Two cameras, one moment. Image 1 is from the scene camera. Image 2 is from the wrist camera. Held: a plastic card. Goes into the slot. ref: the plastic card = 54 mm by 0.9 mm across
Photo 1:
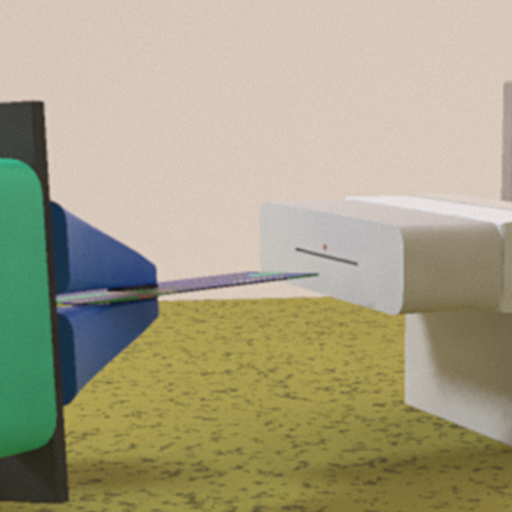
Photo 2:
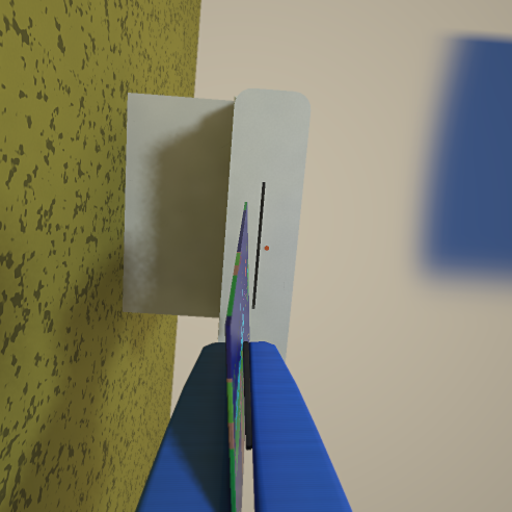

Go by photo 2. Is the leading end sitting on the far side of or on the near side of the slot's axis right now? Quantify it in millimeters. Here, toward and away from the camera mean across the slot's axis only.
3.7 mm to the far side

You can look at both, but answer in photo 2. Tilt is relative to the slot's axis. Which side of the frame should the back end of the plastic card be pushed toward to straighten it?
Right

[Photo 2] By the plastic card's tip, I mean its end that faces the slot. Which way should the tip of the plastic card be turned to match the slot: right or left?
Left

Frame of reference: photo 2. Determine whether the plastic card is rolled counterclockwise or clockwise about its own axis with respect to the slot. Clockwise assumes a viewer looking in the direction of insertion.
counterclockwise

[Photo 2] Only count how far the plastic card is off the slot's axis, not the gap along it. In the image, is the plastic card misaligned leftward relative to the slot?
Yes

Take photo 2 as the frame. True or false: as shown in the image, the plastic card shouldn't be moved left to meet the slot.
True

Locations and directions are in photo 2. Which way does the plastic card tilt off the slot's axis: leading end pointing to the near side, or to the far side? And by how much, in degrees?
4.2° to the near side

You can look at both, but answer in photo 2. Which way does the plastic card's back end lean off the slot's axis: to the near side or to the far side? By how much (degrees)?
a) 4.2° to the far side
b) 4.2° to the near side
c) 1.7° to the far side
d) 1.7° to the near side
a
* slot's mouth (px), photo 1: (325, 256)
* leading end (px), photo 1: (282, 273)
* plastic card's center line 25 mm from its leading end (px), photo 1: (218, 281)
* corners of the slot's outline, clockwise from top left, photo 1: (296, 247), (356, 262), (356, 266), (296, 251)
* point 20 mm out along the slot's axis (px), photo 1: (274, 258)
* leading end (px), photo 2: (247, 272)
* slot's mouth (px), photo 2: (258, 247)
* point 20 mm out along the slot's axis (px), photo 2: (261, 261)
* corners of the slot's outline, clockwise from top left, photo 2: (262, 184), (265, 184), (255, 306), (251, 306)
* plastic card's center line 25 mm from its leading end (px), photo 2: (244, 303)
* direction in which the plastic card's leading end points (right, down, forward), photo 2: [0.05, -0.26, 0.96]
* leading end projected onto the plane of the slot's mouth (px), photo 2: (246, 258)
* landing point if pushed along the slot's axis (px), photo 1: (331, 271)
